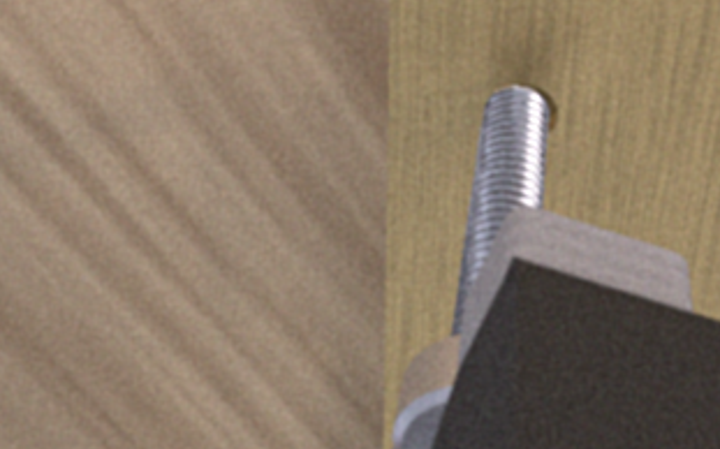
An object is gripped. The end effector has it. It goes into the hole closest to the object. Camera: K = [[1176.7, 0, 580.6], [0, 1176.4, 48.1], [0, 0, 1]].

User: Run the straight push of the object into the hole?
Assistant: No. Move the object 0.6 mm right and 2.5 mm to the far side. Then push it straight in.
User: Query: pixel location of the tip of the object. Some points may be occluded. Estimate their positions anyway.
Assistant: (516, 110)
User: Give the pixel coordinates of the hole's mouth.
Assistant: (522, 113)
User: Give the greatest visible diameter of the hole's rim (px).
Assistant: 71
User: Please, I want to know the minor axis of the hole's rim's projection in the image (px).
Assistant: 58
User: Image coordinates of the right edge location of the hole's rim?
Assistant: (558, 116)
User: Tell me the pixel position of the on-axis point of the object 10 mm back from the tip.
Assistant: (508, 182)
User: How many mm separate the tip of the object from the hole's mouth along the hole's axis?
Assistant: 3.2 mm
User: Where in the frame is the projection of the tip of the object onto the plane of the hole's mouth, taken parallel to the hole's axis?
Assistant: (518, 91)
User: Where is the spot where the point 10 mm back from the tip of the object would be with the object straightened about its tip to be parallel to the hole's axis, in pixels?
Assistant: (510, 180)
